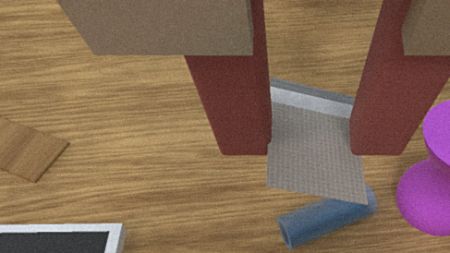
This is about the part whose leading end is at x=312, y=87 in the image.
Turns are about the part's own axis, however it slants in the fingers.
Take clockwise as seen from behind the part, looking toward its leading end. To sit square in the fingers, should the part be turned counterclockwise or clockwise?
Counterclockwise
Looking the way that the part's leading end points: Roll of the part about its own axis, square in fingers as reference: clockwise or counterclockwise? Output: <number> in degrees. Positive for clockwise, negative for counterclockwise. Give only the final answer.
17.2
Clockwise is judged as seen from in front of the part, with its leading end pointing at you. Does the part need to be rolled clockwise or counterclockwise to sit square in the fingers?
Clockwise
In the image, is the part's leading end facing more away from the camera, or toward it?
Away
